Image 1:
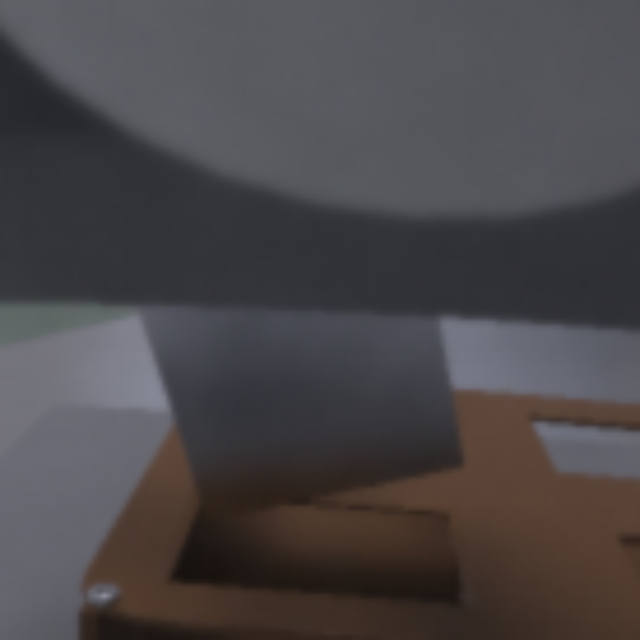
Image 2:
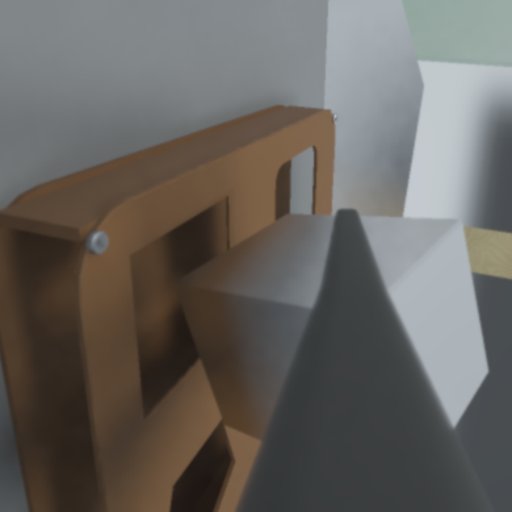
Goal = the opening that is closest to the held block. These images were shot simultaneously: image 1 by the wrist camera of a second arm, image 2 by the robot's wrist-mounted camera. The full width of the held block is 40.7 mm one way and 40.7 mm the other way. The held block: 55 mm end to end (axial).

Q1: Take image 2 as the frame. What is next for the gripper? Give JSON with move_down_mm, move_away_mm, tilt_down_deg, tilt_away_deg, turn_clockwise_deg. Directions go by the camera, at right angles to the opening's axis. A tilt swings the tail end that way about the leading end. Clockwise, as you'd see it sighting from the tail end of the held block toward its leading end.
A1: {"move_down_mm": -0.1, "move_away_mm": 1.4, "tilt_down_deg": 1, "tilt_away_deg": 24, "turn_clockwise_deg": 6}

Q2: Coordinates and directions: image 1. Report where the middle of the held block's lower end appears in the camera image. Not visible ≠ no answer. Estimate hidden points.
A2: [324, 425]

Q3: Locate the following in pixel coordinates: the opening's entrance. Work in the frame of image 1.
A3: [321, 539]

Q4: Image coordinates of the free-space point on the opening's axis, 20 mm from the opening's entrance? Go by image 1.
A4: [328, 426]

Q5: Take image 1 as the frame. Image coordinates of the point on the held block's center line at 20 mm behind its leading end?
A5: [298, 322]

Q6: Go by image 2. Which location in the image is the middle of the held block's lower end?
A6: [256, 312]

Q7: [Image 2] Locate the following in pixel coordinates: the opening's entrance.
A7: [192, 298]

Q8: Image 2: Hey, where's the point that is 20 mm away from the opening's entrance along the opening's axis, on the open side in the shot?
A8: [256, 312]

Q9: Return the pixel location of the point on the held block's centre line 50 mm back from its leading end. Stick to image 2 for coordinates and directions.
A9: [417, 345]

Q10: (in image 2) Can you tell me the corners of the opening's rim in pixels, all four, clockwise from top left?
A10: [132, 256], [231, 196], [233, 326], [146, 420]

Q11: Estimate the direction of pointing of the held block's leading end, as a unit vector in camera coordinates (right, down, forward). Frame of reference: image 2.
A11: [-0.78, 0.00, 0.63]

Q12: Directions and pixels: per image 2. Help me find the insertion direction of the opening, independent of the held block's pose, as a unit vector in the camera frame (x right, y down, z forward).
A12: [-0.95, -0.14, 0.27]

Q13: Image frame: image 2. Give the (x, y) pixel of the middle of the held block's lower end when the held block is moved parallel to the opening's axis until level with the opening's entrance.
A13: [190, 297]

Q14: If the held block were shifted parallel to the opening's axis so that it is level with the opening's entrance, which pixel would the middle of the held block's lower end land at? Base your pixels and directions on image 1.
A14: [317, 541]
